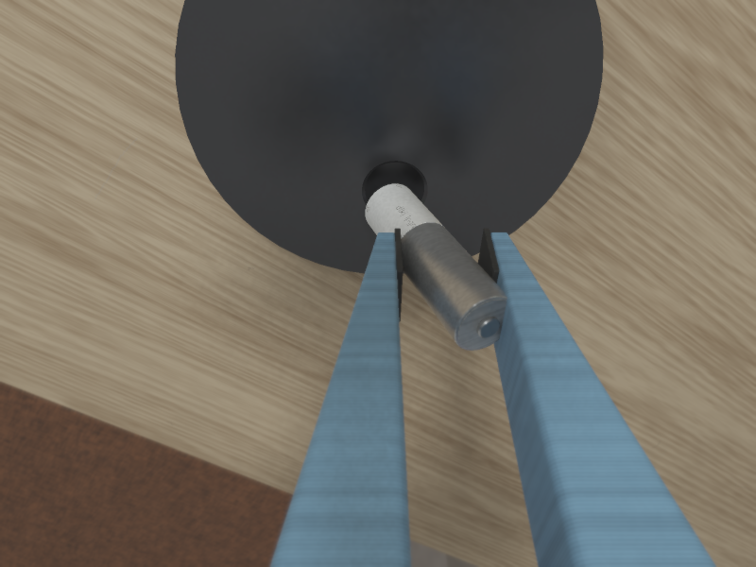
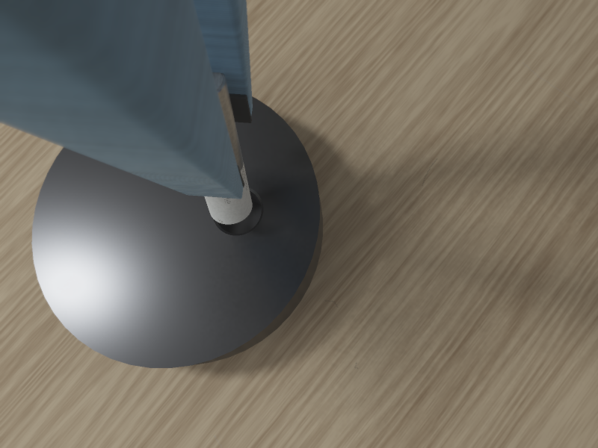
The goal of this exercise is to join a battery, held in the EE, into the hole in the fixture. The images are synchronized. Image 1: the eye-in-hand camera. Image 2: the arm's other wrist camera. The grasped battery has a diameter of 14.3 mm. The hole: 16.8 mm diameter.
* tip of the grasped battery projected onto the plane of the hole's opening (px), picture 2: (237, 214)
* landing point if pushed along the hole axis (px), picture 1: (388, 191)
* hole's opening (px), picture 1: (394, 191)

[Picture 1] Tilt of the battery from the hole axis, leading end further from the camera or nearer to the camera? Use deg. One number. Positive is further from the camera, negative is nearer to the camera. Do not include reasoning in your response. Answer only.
-2.4

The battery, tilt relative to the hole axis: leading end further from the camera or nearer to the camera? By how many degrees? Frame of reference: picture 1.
2.4 deg nearer
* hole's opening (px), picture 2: (237, 210)

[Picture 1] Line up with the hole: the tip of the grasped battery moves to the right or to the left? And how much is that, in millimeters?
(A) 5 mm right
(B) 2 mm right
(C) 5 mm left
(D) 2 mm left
B

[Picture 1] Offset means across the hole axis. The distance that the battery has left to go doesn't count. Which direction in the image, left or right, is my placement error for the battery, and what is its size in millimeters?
Left, 2 mm
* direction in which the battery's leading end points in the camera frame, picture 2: [0.06, 0.60, 0.80]
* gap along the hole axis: 9 mm
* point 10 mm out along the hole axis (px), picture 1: (396, 209)
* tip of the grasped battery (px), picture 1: (389, 207)
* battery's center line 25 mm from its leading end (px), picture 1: (431, 258)

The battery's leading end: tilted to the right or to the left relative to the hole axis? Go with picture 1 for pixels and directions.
left

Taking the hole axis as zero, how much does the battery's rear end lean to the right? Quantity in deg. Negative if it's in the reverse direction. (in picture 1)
21.7
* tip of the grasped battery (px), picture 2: (231, 207)
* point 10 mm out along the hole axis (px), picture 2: (230, 201)

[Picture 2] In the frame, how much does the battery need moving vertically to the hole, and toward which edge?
2 mm, toward the top edge

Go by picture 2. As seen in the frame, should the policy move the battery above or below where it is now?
Above
